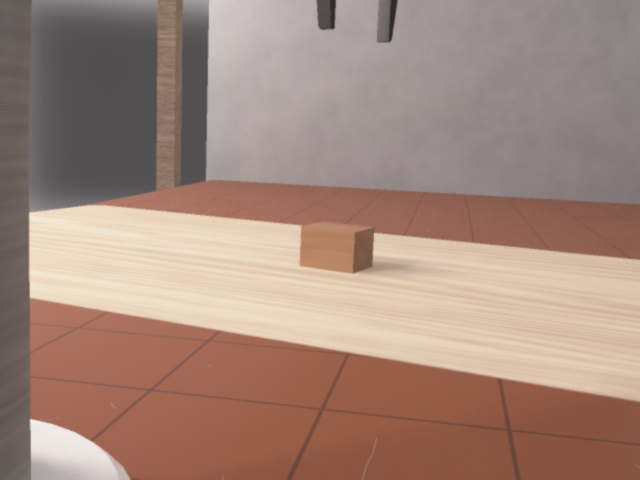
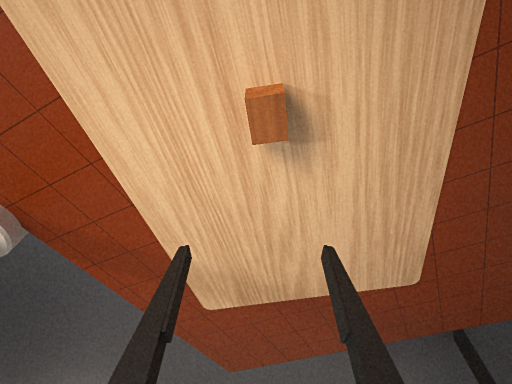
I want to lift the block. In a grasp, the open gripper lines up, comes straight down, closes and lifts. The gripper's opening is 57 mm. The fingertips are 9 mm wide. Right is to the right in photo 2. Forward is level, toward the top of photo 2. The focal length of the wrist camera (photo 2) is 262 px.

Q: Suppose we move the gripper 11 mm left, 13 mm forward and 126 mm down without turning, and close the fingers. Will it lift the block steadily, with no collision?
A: No

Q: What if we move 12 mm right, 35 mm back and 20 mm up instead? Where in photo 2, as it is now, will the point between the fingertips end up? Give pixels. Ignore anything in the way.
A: (281, 335)

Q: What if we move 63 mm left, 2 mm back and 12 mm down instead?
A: (123, 234)

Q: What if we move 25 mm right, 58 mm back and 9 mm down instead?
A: (297, 304)

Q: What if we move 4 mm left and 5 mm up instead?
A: (245, 260)
